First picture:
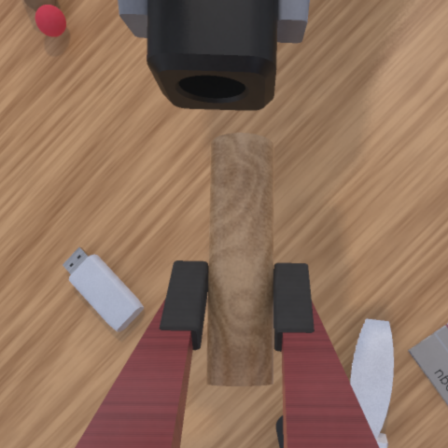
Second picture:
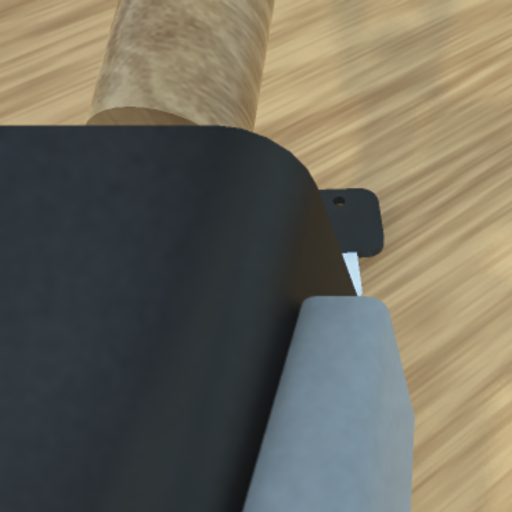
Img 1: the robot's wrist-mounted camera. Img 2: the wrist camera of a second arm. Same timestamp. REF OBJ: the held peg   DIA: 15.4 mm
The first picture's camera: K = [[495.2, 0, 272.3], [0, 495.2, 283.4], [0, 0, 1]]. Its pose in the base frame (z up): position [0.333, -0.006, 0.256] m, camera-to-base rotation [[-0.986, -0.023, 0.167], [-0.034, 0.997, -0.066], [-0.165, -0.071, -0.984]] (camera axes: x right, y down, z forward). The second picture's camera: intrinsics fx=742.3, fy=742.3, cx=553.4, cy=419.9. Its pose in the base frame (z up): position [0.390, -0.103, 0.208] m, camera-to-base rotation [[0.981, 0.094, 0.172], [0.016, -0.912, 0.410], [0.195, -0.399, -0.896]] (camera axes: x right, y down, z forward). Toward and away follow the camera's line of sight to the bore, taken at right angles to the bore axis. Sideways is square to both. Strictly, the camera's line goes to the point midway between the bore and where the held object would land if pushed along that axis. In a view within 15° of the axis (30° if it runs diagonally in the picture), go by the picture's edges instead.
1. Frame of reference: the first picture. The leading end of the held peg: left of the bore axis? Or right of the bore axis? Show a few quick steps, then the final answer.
Leading end at [242, 146], bore at [212, 90]
Gap along the axis ≈ 12.1 mm
Pushed straight in, it lands at [243, 96]
Its miss has a component of 31.2 px right
Scale that way ≈ 4.19 px/mm
Offset = 31.2 / 4.19 = 7.4 mm
=> Right

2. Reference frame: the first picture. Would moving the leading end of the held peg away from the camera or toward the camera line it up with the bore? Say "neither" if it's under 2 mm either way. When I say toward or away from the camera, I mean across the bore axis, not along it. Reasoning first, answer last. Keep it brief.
The first picture: leading end at [242, 146], bore at [212, 90]
The second picture: leading end at [167, 161], bore at [196, 226]
Let g be the gap along the axis, d the offset away from the first picture's camera, and s the offset to the right in the first picture
s ≈ 7.4 mm
In the first picture it looks 12.2 mm out along the axis: 0.94 g + 0.35 d - 0.01 s = 12.2
In the second picture it looks 5.4 mm out along the axis: 0.78 g - 0.5 d - 0.37 s = 5.4
Solving: g = 12.1 mm, d = 2.6 mm
=> Toward

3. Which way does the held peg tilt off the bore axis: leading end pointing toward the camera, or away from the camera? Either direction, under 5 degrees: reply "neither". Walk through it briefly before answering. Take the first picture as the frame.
If it were straight, the held peg would be seen about 75° from end-on
It's seen about 67° from end-on
Its back end leans 75 - 67 = 8° toward the camera, so its leading end points away from the camera
=> Away
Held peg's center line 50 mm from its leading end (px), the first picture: [240, 352]
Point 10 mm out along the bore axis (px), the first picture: [211, 132]
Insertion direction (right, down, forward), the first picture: [0.02, -1.00, -0.01]
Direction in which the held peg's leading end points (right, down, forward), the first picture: [0.00, -0.99, 0.12]
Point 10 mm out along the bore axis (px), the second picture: [219, 151]
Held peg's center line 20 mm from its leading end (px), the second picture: [197, 20]
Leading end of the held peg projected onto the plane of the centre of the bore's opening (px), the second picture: [136, 249]

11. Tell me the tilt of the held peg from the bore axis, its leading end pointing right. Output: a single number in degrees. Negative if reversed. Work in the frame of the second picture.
5
